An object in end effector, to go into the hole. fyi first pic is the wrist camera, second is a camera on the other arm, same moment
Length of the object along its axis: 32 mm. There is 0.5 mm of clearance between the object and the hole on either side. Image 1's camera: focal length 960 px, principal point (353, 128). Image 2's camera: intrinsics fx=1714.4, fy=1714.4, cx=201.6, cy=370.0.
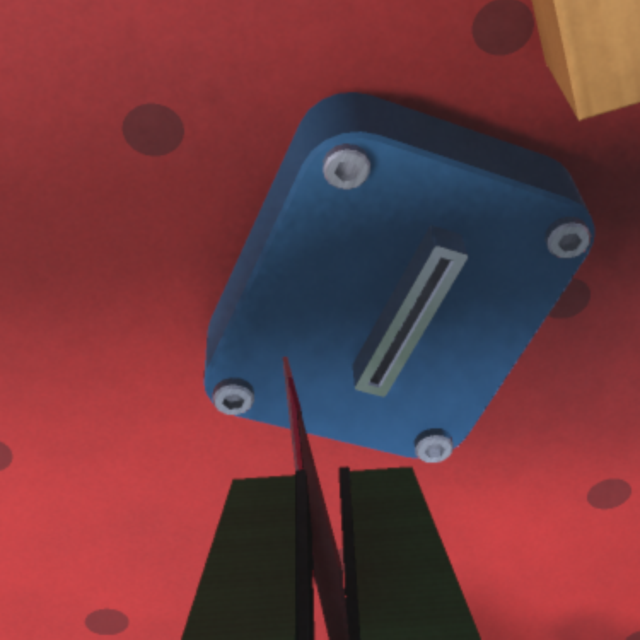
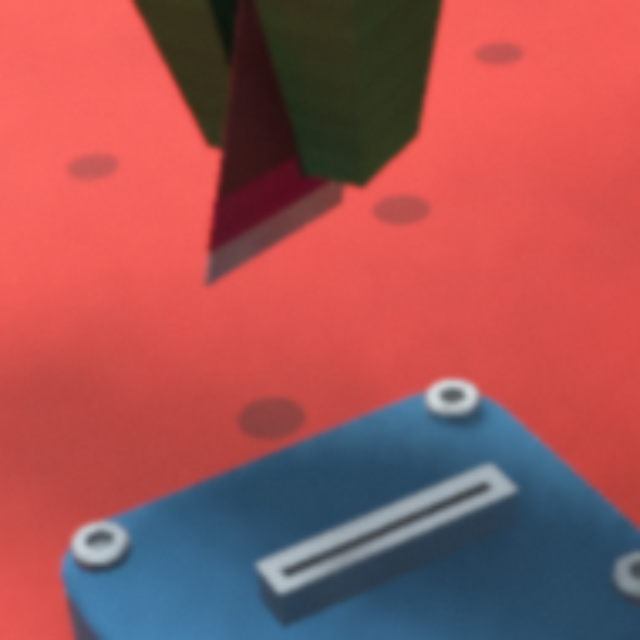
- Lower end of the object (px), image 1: (294, 442)
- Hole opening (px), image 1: (409, 325)
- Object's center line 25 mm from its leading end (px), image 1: (335, 610)
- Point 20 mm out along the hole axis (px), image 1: (428, 428)
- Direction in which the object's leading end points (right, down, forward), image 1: [-0.22, -0.35, 0.91]
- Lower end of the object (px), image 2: (275, 243)
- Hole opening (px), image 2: (388, 526)
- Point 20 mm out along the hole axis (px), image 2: (381, 375)
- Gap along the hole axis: 26.3 mm
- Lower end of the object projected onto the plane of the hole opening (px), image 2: (292, 438)
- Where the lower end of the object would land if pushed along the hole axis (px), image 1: (289, 299)

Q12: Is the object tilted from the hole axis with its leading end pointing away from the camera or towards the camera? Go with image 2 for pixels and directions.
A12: Towards

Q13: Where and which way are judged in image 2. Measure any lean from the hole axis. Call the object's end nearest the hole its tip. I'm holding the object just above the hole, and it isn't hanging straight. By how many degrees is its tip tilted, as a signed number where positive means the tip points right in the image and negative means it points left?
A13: -12°

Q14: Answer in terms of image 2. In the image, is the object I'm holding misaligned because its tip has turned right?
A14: No

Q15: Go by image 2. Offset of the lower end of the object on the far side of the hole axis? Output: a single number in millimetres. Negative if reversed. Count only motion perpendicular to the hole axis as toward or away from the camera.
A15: +15.8

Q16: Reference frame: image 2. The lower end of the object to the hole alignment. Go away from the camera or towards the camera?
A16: Towards

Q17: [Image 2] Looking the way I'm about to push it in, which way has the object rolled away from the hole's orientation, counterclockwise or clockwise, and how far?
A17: Counterclockwise, 26°.
